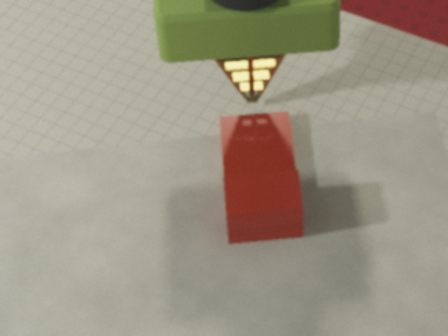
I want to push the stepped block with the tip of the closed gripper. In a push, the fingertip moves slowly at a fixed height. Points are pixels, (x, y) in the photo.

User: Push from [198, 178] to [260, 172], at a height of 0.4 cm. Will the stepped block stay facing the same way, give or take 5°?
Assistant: No
